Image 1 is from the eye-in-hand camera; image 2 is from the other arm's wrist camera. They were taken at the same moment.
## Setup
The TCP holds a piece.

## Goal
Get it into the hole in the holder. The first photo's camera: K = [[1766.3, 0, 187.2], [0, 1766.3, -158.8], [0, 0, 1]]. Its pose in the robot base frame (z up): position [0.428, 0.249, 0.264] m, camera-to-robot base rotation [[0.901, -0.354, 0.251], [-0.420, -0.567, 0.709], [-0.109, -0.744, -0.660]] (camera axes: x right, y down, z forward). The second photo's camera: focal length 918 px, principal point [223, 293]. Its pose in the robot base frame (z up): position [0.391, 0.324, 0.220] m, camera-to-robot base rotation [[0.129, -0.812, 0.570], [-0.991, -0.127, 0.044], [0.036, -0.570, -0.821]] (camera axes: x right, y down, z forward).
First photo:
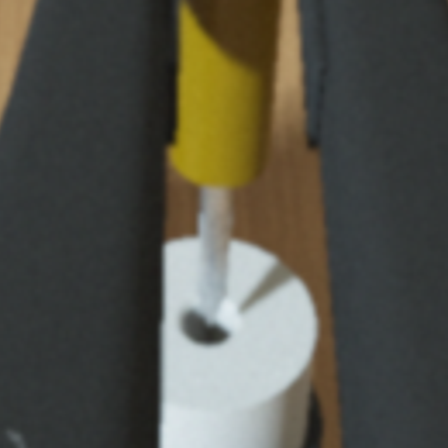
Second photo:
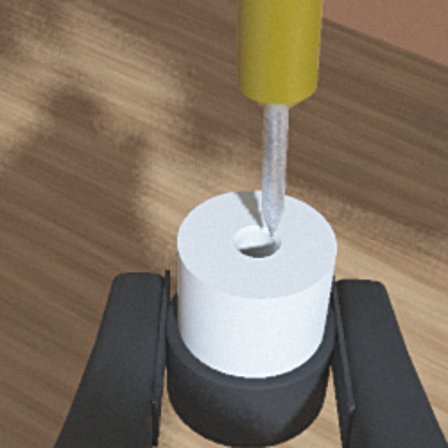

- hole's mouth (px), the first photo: [208, 320]
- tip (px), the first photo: [210, 324]
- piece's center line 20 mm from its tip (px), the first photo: [221, 131]
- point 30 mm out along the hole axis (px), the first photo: [222, 38]
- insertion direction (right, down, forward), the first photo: [-0.02, 0.81, 0.59]
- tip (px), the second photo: [271, 235]
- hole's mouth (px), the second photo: [257, 241]
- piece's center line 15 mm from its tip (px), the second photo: [276, 111]
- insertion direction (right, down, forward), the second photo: [-0.03, 0.70, 0.72]
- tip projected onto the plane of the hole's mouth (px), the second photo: [270, 247]
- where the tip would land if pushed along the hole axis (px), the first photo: [209, 337]

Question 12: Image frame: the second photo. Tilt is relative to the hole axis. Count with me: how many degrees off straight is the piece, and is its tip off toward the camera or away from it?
2 degrees, toward the camera.

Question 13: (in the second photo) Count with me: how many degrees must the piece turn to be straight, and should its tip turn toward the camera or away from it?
2 degrees, away from the camera.

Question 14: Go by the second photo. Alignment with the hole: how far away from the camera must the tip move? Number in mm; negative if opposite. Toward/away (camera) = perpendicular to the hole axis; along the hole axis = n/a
1

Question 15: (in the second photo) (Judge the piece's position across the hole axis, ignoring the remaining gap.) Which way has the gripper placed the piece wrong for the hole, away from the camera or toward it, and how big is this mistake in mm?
Toward the camera, 1 mm.

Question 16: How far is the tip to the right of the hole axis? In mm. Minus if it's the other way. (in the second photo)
1

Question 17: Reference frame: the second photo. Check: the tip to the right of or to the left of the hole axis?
right

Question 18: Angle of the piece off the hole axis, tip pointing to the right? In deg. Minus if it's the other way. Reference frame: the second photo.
2
